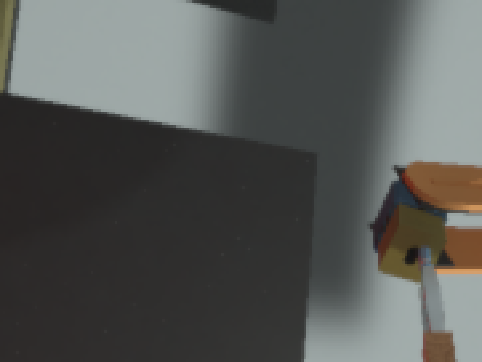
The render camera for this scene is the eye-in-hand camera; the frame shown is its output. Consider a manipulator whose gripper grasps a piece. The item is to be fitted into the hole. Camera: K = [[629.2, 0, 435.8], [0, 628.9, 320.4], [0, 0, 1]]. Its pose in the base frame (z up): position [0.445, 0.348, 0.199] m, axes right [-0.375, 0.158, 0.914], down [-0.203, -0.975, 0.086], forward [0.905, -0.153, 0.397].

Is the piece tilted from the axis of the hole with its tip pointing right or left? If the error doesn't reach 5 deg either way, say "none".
none
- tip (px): (424, 254)
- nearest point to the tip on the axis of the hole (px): (412, 257)
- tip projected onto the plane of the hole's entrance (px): (423, 253)
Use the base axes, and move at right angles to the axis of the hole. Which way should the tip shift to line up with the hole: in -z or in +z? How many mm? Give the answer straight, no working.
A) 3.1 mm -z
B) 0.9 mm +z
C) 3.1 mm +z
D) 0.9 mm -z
A
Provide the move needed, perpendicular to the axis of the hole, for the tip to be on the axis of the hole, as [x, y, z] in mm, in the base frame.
[1.5, -1.4, -3.1]
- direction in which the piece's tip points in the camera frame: [-0.10, -0.65, 0.75]
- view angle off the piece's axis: 35.4 deg
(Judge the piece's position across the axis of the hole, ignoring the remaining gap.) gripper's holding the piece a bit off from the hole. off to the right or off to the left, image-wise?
to the right
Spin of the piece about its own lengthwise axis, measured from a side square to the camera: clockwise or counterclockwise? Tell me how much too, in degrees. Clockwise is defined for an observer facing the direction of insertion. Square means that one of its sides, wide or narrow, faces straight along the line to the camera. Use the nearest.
Can't tell exactly from this view: somewhere between 16.0 deg clockwise and 21.0 deg counterclockwise. I'd look again from closer, or from another side.
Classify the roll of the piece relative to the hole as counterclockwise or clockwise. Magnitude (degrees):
Hard to tell from this view: somewhere between 10.0 deg clockwise and 26.0 deg counterclockwise. A closer look or another angle would help.
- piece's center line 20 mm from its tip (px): (430, 295)
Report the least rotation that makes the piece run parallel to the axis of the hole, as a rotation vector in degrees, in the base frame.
[0, 0, 2]
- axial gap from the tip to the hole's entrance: 1.0 mm
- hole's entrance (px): (412, 255)
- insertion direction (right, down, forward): [-0.08, -0.68, 0.73]
